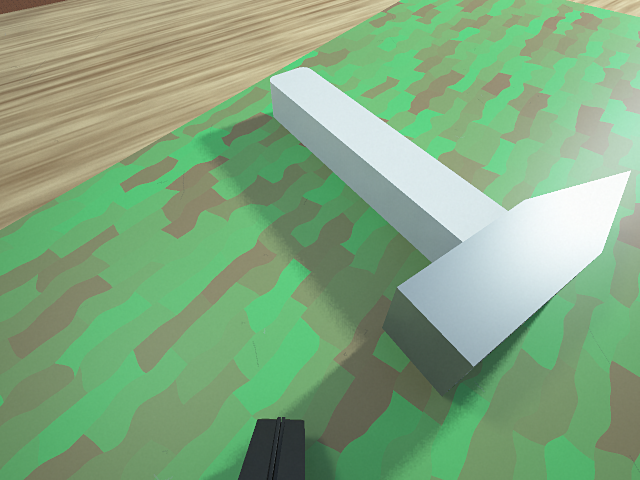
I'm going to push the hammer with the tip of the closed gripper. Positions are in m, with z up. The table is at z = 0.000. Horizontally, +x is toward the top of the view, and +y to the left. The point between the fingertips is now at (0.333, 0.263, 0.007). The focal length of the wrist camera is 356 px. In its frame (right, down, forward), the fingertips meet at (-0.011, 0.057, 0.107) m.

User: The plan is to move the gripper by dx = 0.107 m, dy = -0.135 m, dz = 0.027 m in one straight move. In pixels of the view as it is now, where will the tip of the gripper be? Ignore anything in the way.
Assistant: (609, 140)

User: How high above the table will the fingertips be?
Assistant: 0.034 m

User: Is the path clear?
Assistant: No.
